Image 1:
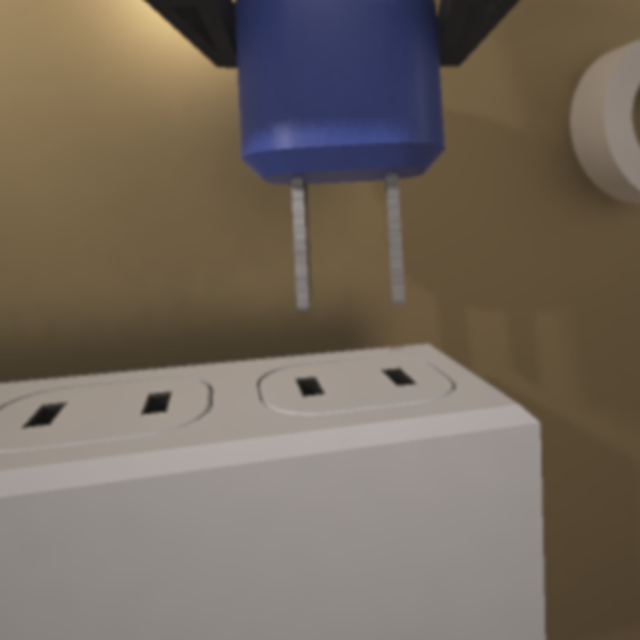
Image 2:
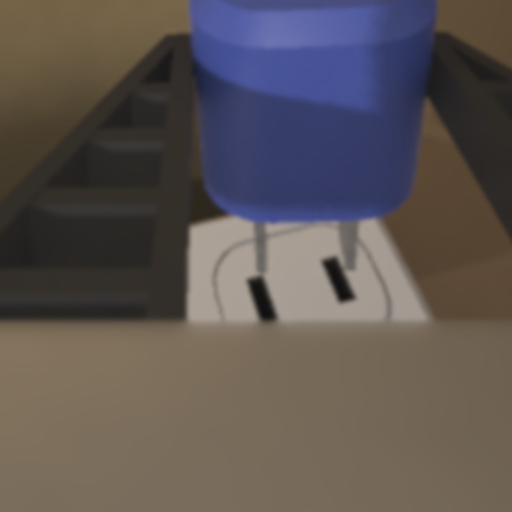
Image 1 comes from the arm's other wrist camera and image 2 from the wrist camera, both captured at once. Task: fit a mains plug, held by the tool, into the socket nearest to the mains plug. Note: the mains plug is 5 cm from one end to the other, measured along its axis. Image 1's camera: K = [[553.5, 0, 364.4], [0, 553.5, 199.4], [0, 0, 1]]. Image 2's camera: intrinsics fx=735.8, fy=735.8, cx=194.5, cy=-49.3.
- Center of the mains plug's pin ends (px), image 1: (351, 305)
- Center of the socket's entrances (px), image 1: (354, 381)
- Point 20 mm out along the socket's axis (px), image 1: (351, 237)
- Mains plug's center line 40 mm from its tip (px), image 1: (337, 20)
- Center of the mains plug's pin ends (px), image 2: (303, 254)
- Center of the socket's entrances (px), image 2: (300, 289)
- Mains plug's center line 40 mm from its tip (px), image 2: (307, 40)
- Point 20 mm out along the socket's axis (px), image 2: (307, 210)
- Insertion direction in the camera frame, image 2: [0.03, 0.82, 0.57]
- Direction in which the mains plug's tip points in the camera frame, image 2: [0.06, 0.85, 0.52]
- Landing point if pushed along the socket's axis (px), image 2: (300, 294)
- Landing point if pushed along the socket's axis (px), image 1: (353, 383)
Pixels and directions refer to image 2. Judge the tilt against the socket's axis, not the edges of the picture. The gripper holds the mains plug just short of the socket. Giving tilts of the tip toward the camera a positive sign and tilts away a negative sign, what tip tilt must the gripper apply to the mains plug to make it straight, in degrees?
-3°
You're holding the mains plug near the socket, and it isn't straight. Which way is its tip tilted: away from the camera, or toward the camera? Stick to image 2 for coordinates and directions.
toward
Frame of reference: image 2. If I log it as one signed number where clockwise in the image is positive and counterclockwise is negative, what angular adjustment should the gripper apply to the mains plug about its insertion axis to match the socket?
-15°
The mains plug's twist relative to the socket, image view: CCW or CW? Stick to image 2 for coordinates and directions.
CW
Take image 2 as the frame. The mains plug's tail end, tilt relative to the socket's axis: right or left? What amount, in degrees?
Left, 2°
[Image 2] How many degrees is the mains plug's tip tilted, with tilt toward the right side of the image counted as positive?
2°
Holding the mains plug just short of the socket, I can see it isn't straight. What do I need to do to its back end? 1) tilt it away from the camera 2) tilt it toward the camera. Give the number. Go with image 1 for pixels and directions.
2
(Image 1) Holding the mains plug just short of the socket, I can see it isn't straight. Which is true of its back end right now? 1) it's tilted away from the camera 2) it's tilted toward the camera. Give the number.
1
